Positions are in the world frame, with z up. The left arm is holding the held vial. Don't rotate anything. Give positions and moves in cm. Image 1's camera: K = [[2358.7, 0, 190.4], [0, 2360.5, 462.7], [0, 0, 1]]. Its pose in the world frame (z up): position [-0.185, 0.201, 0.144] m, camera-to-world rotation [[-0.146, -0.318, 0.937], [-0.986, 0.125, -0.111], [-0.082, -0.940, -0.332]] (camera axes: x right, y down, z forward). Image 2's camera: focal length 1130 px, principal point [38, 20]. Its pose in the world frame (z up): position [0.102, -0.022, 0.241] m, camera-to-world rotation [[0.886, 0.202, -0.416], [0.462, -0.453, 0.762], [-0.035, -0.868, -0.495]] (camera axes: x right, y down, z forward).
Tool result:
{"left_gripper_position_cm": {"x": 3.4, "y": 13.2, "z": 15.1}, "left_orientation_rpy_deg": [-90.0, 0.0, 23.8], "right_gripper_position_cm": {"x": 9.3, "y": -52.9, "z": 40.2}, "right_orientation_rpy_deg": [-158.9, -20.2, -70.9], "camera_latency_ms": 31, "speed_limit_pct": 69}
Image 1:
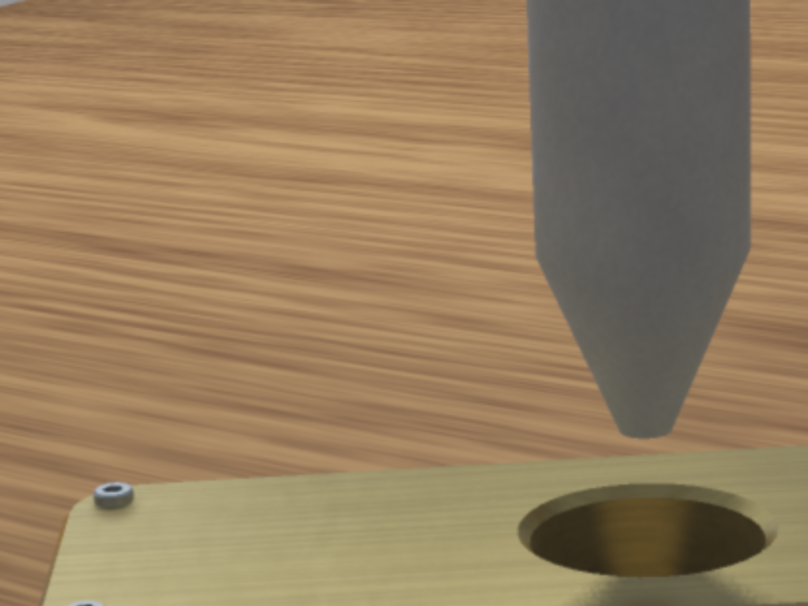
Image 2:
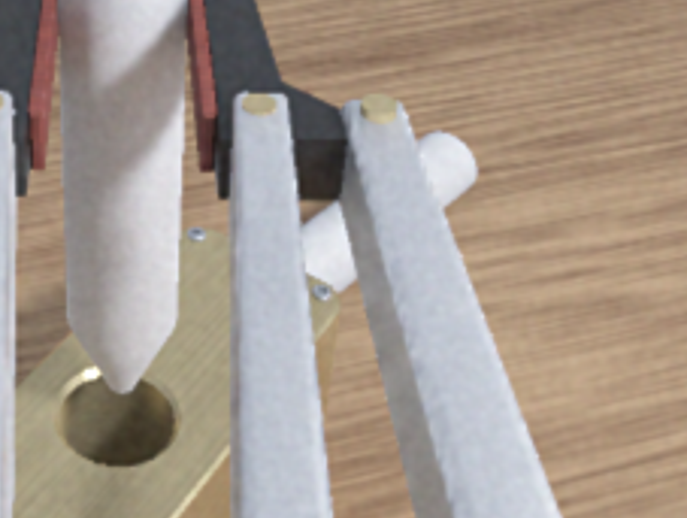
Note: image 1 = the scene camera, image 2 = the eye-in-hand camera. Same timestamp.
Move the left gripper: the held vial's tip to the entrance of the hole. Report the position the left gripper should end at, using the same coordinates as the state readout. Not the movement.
{"x": 3.3, "y": 13.3, "z": 14.1}
